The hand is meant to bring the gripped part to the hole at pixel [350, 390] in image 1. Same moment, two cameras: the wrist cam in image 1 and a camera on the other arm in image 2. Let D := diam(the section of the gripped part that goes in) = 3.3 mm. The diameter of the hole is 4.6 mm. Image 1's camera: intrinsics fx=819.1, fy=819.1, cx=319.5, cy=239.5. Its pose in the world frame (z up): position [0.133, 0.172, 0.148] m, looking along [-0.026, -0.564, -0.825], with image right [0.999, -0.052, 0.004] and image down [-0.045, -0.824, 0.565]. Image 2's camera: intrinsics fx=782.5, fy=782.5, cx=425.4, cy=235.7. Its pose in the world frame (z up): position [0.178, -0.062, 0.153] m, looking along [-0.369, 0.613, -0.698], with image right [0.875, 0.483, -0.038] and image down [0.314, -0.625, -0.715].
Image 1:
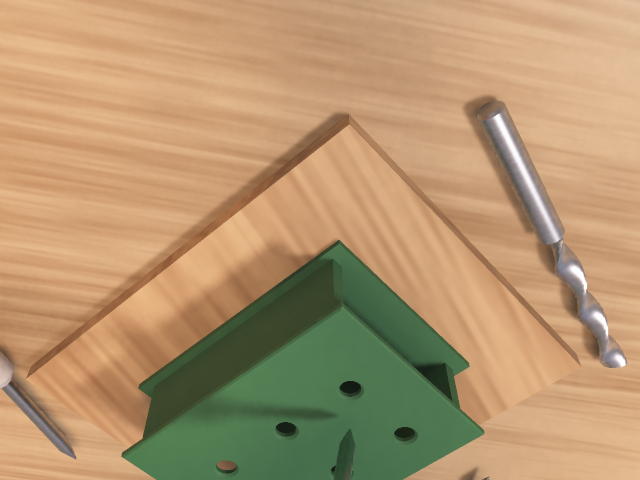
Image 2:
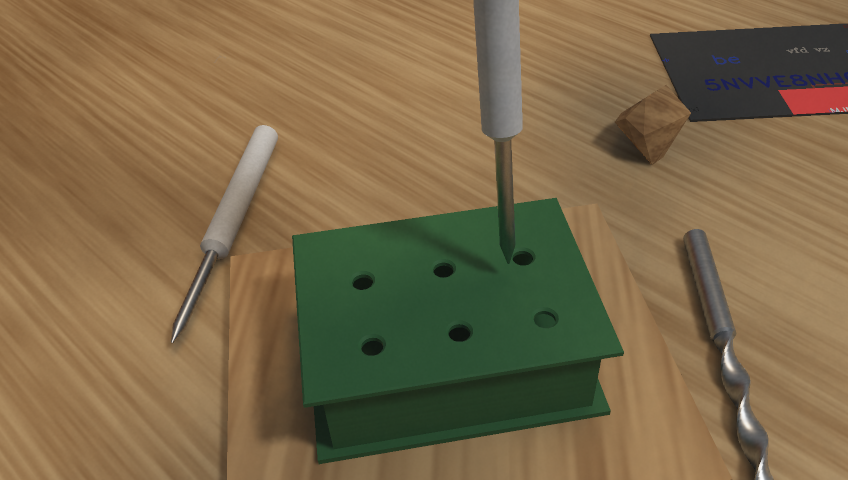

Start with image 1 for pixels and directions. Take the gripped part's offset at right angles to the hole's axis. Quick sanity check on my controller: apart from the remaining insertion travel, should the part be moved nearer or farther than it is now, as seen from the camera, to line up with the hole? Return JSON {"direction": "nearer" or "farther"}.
{"direction": "nearer"}

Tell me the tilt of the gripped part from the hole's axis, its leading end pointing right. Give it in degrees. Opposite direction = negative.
8

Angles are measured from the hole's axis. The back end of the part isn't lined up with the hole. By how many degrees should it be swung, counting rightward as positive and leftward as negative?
+8°

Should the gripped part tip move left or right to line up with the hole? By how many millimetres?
right, 0.4 mm

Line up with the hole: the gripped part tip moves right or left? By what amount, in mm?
right, 0.4 mm

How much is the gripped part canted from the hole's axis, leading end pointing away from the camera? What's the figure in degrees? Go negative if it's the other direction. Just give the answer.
7

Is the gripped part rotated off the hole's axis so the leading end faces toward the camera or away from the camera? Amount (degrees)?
away, 7°
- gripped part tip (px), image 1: (349, 429)
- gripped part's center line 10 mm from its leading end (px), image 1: (344, 463)
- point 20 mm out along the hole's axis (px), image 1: (353, 468)
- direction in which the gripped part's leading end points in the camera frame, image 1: [0.14, -0.46, 0.87]
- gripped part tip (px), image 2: (508, 263)
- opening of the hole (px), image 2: (522, 256)
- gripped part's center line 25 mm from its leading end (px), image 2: (503, 161)
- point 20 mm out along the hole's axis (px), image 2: (527, 188)
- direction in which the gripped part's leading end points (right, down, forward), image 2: [0.10, 0.82, 0.57]
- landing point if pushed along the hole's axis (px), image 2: (507, 276)
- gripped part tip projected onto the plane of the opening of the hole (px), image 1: (349, 414)

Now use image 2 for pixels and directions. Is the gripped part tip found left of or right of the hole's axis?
left

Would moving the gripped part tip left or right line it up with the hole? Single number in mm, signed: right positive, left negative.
3.0

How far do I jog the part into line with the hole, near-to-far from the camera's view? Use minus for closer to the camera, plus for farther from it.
+6.3 mm
